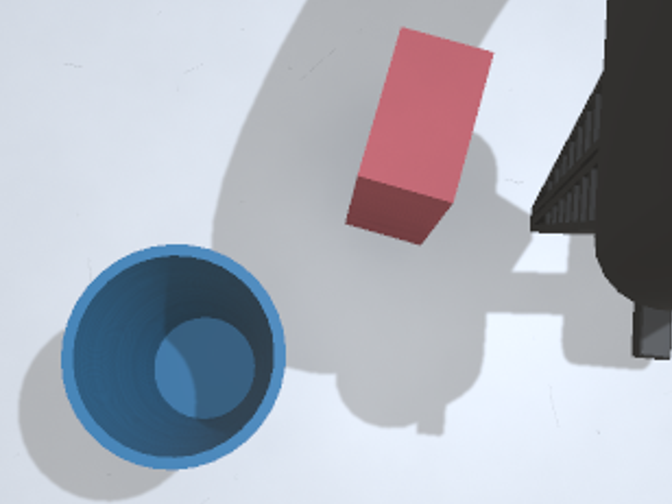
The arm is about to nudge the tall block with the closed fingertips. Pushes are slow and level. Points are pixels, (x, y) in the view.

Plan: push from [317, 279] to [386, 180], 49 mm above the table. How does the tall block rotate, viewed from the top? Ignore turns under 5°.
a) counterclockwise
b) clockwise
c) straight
c
